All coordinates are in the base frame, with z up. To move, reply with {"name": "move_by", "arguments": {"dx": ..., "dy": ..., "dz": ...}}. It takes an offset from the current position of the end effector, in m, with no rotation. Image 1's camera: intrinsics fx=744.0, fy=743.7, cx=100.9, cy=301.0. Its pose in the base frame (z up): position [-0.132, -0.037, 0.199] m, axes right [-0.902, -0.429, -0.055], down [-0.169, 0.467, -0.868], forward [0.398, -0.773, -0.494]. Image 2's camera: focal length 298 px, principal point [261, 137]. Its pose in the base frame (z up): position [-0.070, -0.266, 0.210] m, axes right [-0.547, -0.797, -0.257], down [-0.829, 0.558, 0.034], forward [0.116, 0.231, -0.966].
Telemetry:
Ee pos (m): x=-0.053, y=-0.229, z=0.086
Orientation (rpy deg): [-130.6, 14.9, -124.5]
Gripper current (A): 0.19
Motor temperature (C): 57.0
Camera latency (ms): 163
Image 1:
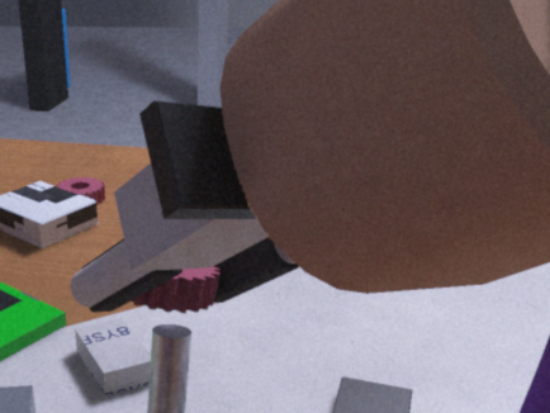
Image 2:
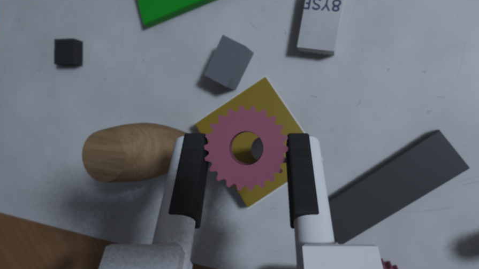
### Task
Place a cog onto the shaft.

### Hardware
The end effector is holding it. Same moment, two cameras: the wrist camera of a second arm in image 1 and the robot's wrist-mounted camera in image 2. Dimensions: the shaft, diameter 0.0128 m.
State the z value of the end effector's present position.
0.086
